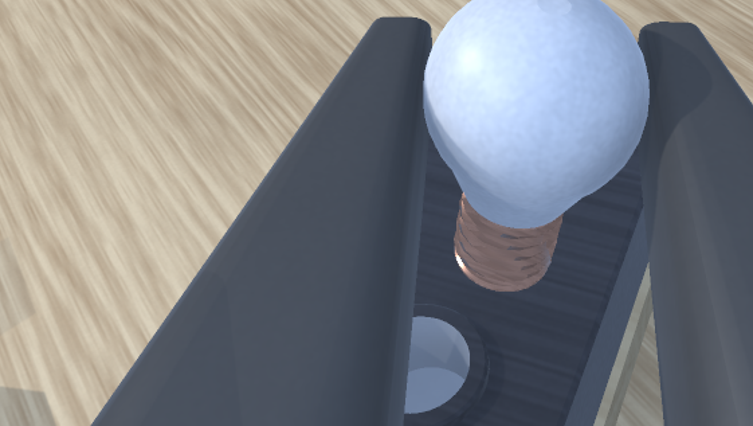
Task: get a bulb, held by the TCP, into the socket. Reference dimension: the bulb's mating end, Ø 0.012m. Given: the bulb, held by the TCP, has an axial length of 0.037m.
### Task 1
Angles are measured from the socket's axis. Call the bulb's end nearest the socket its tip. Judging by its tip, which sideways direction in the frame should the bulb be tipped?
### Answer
Right
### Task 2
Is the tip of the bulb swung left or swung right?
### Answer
It's swung left.
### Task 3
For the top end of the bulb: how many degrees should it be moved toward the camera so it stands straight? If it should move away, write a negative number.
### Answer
-2°
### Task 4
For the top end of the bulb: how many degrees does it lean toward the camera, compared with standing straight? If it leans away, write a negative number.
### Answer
+2°
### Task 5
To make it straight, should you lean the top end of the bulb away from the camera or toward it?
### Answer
away
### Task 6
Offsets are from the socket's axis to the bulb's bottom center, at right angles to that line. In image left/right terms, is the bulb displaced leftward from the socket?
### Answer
No
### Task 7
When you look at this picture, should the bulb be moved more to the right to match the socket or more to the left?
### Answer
left
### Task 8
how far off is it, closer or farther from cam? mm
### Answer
farther, 5 mm
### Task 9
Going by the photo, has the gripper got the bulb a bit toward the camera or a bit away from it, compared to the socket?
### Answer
A bit away from the camera, 5 mm.
